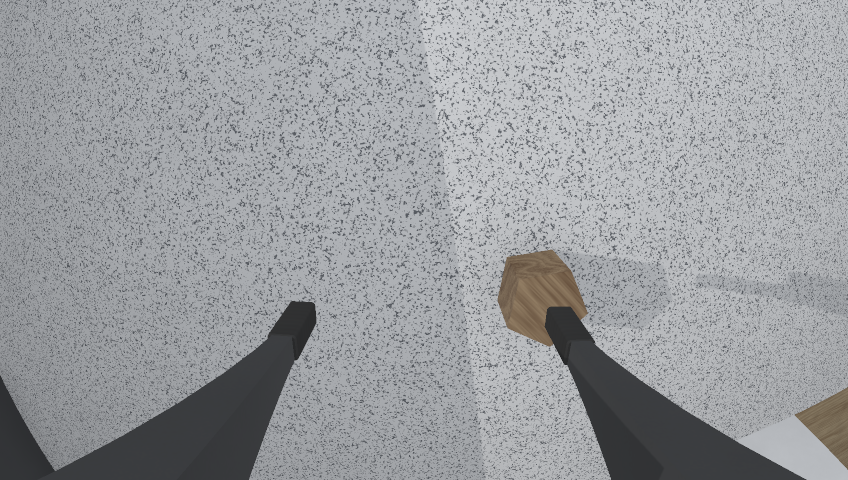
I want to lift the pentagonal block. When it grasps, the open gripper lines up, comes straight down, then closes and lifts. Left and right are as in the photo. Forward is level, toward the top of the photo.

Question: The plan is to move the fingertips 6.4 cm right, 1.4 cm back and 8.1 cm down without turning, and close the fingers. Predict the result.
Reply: It's held firmly, and lifts cleanly.

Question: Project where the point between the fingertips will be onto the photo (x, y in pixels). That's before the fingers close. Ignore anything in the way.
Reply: [553, 270]

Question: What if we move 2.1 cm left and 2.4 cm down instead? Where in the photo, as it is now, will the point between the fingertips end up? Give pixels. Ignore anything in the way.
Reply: [374, 287]

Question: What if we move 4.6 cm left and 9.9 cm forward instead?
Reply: [275, 2]

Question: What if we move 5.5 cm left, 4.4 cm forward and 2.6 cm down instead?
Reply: [278, 171]

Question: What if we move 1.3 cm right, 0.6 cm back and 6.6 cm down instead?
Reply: [457, 265]
